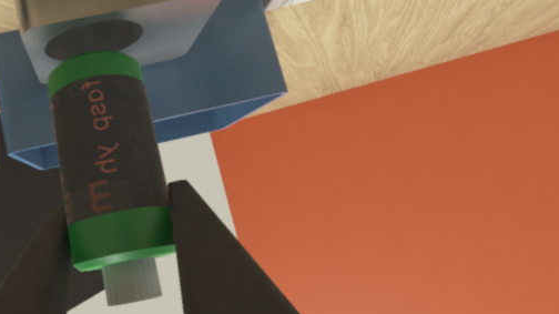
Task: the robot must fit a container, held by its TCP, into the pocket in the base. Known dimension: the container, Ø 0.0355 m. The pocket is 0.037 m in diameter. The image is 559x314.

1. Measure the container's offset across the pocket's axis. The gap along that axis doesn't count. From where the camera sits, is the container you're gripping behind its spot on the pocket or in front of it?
Behind
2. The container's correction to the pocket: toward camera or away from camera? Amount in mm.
Toward camera, 7.6 mm.
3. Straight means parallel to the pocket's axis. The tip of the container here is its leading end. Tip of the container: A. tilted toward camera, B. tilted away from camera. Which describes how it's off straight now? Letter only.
B
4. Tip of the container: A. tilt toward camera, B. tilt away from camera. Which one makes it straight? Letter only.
A
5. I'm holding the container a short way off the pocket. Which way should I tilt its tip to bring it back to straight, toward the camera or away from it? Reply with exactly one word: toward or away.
toward
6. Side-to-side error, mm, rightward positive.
-2.7 mm
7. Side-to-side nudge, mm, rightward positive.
2.7 mm
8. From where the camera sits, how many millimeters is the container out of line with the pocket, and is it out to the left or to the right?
2.7 mm, to the left
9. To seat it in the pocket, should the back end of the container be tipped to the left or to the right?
right
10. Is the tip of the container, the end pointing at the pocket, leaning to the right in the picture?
Yes
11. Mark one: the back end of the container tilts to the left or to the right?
left
